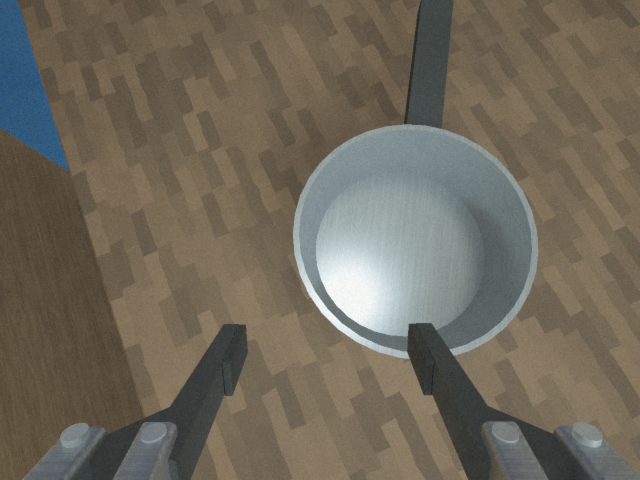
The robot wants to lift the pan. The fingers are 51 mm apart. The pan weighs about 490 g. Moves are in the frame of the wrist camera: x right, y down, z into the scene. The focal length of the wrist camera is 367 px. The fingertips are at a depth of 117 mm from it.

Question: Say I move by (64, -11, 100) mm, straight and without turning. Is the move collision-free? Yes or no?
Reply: Yes
